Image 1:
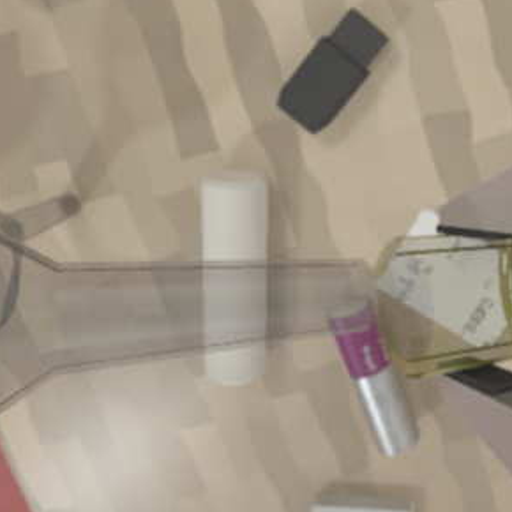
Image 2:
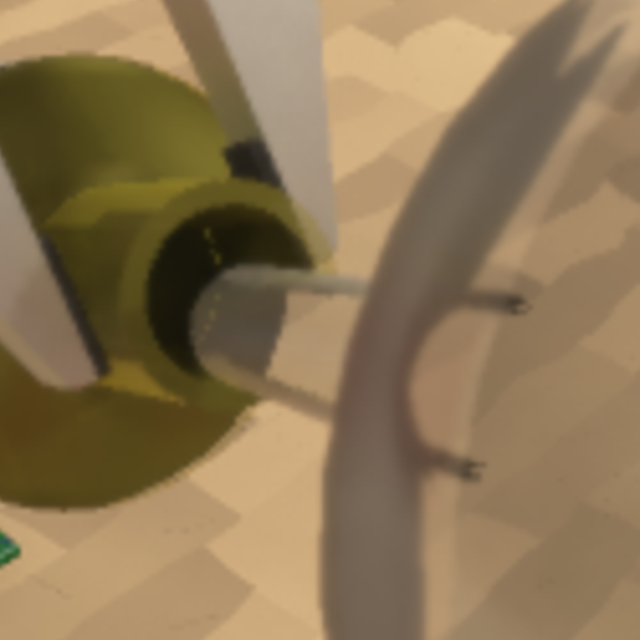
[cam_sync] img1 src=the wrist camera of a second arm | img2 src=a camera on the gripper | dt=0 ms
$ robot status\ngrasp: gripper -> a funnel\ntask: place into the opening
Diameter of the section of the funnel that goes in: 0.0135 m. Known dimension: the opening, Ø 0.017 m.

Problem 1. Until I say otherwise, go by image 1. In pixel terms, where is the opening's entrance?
(403, 306)

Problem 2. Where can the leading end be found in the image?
(362, 294)

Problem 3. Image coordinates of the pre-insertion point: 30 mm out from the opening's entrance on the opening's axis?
(206, 331)

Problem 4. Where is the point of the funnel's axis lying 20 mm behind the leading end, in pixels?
(229, 304)

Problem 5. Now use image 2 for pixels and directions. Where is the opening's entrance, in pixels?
(233, 293)

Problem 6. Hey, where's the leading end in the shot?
(247, 325)

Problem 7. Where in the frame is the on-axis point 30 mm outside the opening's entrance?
(384, 307)

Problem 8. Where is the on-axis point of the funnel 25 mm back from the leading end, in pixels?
(379, 358)

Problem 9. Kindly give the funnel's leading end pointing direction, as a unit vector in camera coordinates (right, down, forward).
[-0.57, -0.01, 0.82]

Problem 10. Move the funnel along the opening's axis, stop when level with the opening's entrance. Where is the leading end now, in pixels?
(219, 321)

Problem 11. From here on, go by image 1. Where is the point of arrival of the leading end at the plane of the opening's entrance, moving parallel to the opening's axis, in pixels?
(398, 290)

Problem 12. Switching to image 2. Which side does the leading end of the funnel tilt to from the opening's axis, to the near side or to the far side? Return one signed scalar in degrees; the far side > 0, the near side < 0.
-1

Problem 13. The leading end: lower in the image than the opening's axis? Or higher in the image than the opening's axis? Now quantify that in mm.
lower, 2.7 mm

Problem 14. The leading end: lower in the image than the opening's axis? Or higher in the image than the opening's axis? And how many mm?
lower, 2.7 mm

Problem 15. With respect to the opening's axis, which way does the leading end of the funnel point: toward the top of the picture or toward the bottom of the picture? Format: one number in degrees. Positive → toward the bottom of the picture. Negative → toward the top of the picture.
-3

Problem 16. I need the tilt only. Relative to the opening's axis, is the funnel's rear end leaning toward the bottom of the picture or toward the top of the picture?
down
